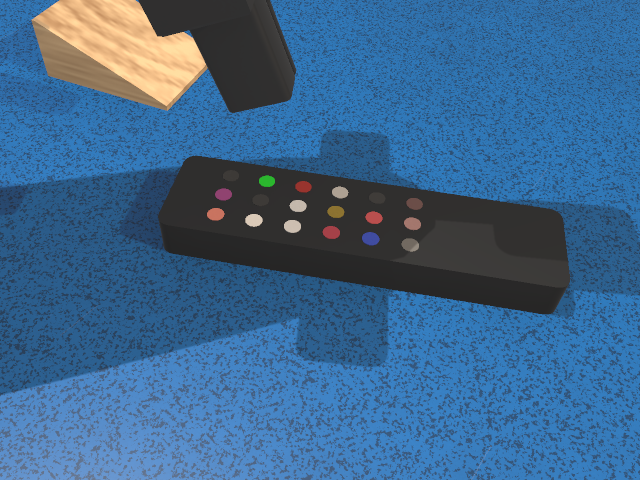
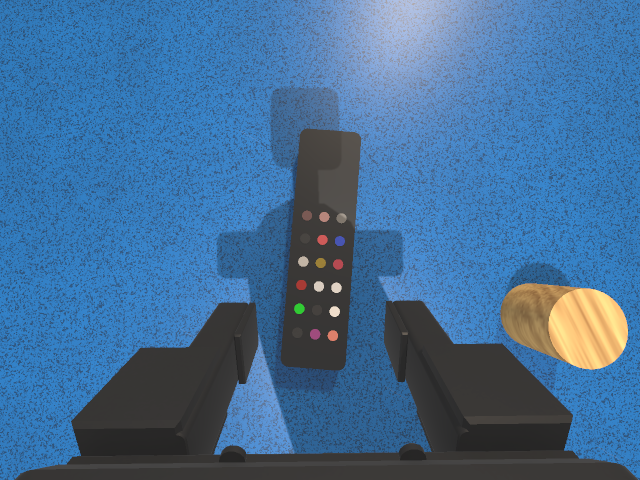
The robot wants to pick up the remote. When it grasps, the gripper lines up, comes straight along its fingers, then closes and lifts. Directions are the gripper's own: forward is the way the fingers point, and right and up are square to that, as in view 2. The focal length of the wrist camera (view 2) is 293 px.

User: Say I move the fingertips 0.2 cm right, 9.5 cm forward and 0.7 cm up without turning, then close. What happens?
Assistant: It's held firmly, and lifts cleanly.
